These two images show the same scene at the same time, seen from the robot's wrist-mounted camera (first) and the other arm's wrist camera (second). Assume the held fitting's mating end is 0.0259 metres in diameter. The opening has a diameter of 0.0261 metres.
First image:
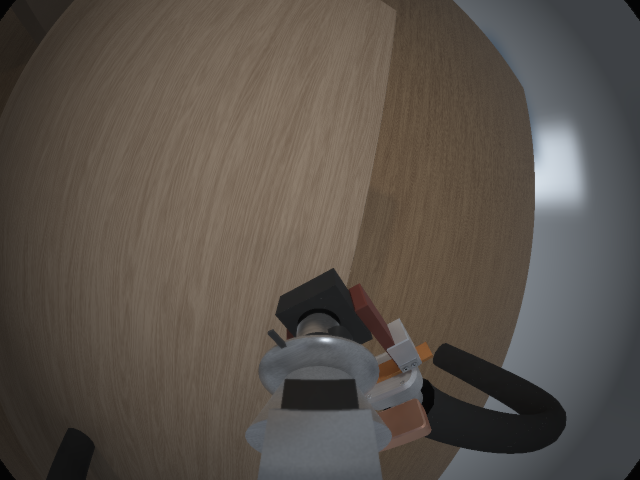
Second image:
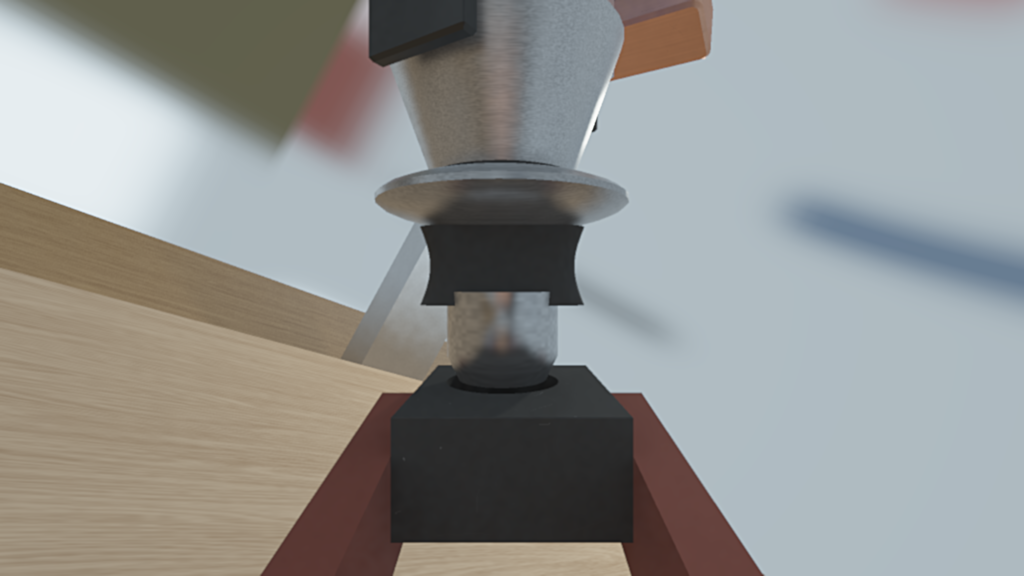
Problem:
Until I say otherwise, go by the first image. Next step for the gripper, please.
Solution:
It's lined up and straight, so slide it straight in.
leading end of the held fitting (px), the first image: [319, 326]
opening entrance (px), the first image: [319, 325]
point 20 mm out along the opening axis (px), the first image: [318, 348]
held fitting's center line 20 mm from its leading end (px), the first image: [318, 349]
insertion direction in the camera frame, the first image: [0.00, -0.33, 0.94]
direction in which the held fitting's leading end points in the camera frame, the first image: [0.00, -0.33, 0.94]
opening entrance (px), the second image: [502, 380]
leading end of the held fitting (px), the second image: [502, 377]
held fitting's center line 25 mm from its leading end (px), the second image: [502, 270]
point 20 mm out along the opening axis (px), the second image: [502, 294]
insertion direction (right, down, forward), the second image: [0.00, 1.00, 0.01]
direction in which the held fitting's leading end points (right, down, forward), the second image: [0.00, 1.00, 0.01]
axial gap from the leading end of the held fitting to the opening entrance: 1 mm
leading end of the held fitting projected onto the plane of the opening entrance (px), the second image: [502, 380]
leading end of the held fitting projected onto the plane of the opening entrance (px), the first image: [319, 325]
